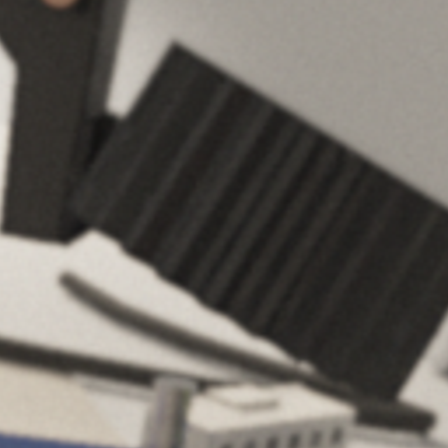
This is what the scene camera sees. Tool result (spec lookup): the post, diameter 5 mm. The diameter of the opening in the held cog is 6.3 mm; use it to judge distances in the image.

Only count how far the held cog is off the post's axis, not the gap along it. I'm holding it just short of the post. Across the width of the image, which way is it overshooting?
To the right.
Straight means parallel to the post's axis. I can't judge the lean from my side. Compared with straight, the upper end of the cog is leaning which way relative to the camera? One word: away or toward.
away
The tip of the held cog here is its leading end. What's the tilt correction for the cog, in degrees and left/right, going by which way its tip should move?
21° right
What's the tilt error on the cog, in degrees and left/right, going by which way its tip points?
21° left
